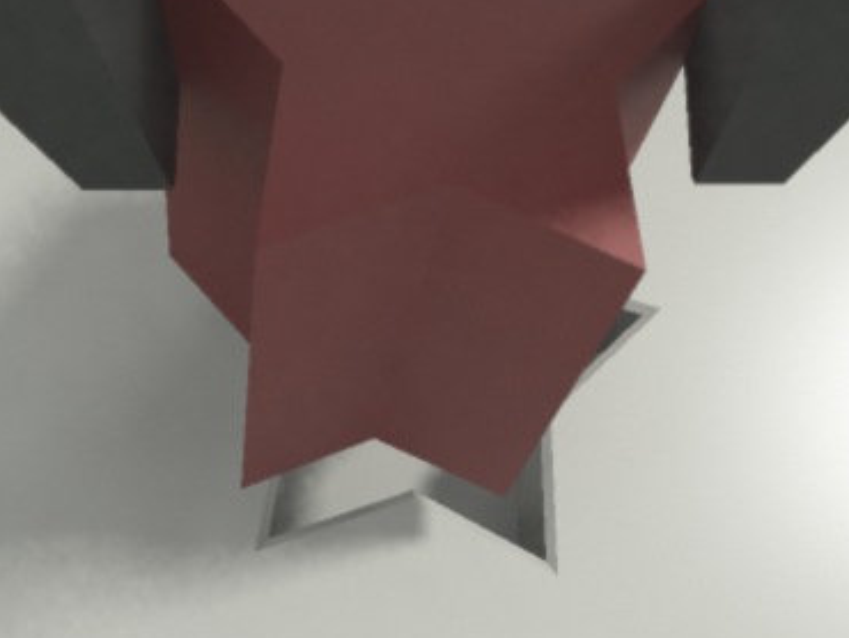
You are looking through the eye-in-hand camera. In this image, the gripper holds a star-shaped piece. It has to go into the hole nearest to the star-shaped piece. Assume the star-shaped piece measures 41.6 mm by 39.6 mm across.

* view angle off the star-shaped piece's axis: 25°
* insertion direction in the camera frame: [-0.09, 0.18, 0.98]
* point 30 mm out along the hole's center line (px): (451, 281)
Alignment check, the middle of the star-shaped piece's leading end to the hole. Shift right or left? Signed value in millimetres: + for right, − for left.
5.7
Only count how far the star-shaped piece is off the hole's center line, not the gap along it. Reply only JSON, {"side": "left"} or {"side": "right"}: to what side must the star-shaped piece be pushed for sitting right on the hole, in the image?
{"side": "right"}
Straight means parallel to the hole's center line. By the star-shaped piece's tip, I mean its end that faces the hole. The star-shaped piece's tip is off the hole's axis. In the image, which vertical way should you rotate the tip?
Up
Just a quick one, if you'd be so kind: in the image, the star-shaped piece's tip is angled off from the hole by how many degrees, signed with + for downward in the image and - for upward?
+9°
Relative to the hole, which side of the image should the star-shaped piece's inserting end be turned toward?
Right
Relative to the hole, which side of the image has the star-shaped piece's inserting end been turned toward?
Left
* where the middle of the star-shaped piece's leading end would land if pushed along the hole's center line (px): (370, 348)
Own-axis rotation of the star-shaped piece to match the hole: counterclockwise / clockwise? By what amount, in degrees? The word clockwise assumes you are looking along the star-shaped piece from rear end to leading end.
clockwise, 4°
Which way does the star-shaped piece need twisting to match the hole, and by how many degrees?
Clockwise, 4°
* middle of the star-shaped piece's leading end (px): (374, 326)
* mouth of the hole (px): (422, 361)
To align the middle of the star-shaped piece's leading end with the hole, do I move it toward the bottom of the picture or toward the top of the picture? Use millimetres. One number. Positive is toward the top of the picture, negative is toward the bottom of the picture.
-1.3
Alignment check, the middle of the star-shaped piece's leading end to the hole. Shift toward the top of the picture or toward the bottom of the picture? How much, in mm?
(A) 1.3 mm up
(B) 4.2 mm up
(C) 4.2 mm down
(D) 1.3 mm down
D
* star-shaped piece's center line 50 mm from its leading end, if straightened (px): (413, 137)
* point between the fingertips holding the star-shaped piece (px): (432, 120)
